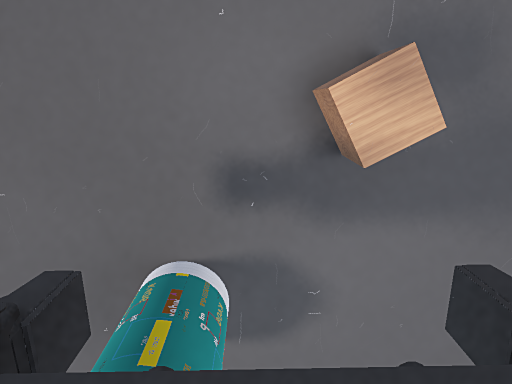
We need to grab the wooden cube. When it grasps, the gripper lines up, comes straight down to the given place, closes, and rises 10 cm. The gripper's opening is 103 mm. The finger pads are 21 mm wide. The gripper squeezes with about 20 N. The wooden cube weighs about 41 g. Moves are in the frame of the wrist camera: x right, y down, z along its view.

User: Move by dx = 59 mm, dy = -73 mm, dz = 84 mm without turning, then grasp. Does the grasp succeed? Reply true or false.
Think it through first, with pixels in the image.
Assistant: Open fingertips: [277, 112] and [469, 111]
Their height above the table: 13 mm
Way in: clear.
The fingers overlap it by 28 mm from their tips.
Width at the pads: 53 mm
Once gripped, the pads press on it about 5° from head-on.
Weight: about 41 g
Center of mass: [372, 107], 3 mm horizontally from the middle of where it's gripped
The pads can hold that.
Answer: true
